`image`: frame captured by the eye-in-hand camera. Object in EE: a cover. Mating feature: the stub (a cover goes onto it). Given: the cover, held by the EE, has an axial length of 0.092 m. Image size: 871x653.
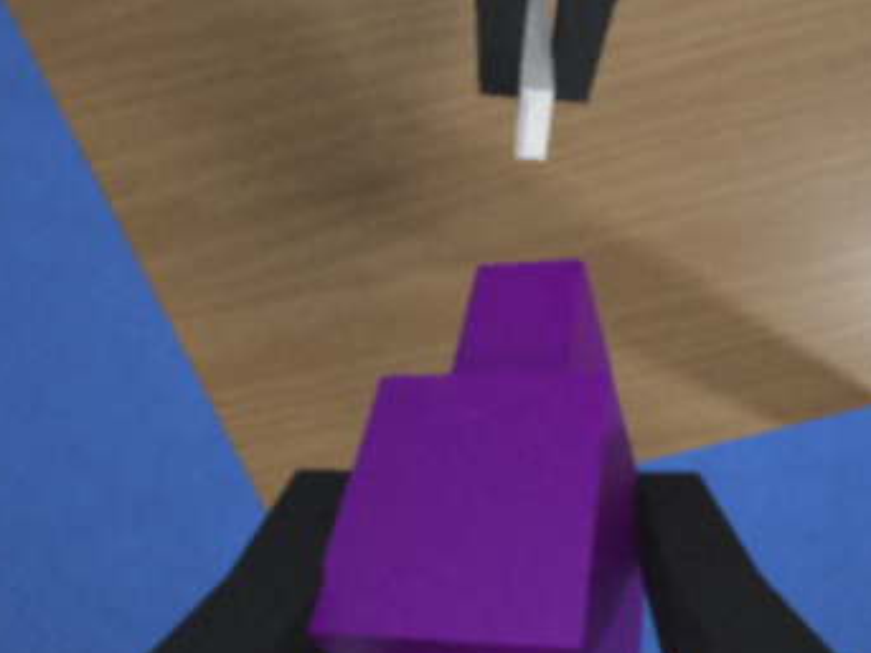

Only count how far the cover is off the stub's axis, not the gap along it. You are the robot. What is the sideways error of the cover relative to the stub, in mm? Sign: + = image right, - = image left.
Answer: +1.6 mm
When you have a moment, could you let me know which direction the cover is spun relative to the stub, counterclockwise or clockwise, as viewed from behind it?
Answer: Counterclockwise
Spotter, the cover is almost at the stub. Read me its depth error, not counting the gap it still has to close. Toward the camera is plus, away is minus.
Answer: +6.7 mm
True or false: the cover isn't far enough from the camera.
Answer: True
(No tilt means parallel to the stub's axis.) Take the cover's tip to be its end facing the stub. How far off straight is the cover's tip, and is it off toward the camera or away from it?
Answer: 4°, toward the camera
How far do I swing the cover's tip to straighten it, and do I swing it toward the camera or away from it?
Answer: 4°, away from the camera
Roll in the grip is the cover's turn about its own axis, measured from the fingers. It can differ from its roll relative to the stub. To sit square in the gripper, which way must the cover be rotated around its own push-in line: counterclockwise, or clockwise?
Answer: It must be rotated clockwise, by 15 degrees.
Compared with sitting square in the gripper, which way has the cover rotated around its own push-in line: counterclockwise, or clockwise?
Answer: It has rotated counterclockwise, by 15 degrees.
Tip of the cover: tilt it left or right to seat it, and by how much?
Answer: Left by 9°
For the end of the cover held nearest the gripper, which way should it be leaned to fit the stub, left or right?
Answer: right
